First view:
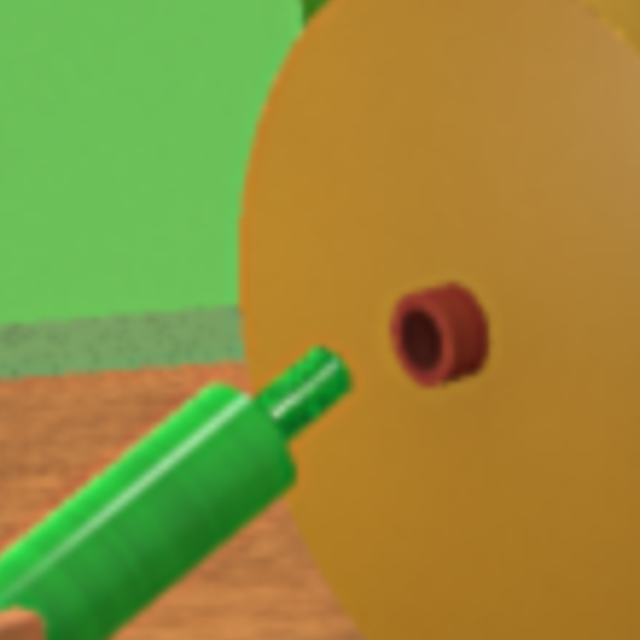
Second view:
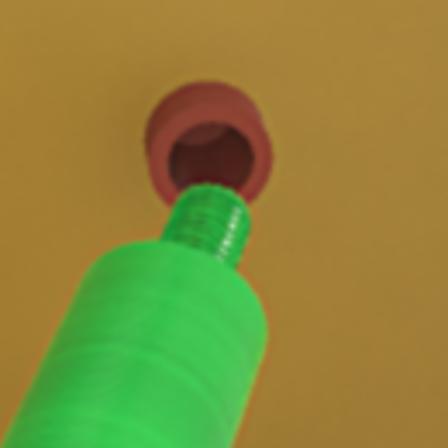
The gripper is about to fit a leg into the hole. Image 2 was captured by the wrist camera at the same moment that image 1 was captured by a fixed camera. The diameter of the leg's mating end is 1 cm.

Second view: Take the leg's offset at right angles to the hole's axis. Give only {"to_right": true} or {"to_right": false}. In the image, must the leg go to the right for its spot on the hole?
{"to_right": true}

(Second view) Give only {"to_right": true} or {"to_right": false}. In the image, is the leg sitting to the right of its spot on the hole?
{"to_right": false}

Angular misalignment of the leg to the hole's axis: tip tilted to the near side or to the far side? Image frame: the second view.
Near side

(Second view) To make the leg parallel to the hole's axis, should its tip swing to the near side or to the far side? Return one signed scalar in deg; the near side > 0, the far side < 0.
-5

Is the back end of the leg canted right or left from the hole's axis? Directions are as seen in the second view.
Left

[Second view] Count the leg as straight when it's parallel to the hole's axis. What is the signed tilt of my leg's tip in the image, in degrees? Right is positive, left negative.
21°

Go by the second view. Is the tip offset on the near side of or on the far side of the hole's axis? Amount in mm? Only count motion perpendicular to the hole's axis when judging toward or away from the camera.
Near side, 1.1 mm
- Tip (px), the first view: [333, 369]
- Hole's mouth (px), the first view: [421, 340]
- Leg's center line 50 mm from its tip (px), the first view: [121, 543]
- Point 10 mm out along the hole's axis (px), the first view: [376, 352]
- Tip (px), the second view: [212, 217]
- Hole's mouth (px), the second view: [210, 162]
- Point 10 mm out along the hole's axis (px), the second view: [219, 193]
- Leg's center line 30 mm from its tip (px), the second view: [147, 375]
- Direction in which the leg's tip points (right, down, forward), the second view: [0.31, -0.64, 0.70]
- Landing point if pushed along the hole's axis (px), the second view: [197, 158]
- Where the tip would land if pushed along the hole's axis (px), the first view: [416, 346]
